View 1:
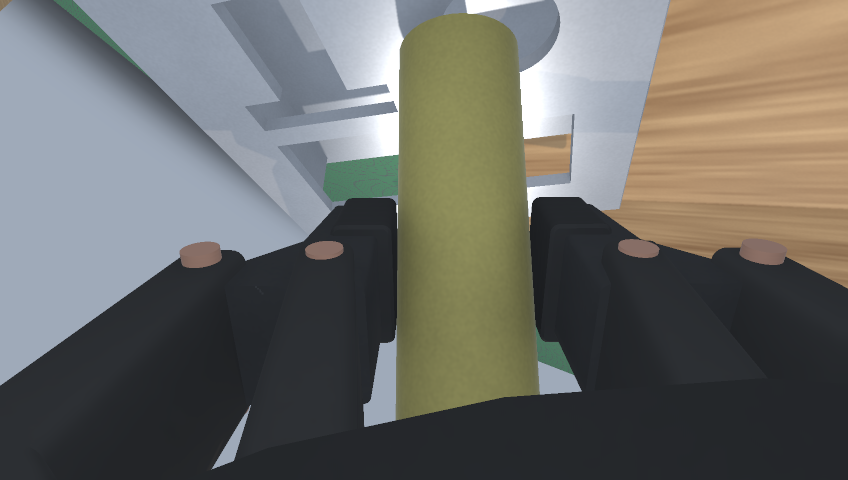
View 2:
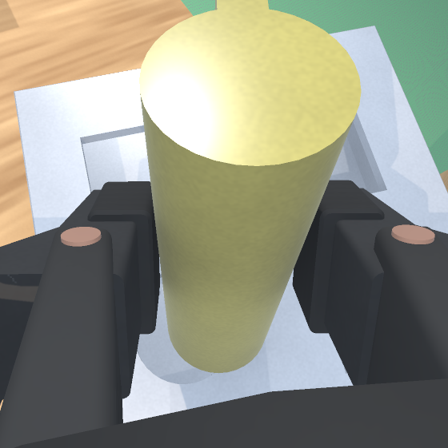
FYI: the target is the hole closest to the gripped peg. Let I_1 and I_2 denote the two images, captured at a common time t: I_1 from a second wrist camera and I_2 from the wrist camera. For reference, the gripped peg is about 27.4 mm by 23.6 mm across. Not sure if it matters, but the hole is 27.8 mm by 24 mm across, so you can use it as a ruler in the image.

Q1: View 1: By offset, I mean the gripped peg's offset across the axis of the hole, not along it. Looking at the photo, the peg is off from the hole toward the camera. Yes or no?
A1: No

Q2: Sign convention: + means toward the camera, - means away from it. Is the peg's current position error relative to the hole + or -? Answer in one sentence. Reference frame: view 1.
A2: The error is -.

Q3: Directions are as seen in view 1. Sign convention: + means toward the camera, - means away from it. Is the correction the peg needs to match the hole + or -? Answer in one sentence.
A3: The correction is +.

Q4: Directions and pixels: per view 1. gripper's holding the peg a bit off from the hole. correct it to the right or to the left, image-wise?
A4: to the right

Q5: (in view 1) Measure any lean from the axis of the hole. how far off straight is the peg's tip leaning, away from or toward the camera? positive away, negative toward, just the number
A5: -11°

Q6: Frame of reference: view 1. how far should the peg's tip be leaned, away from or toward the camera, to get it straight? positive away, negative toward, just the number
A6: +11°

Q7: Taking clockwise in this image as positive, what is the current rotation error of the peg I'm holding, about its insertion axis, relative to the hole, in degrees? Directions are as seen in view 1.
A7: +13°
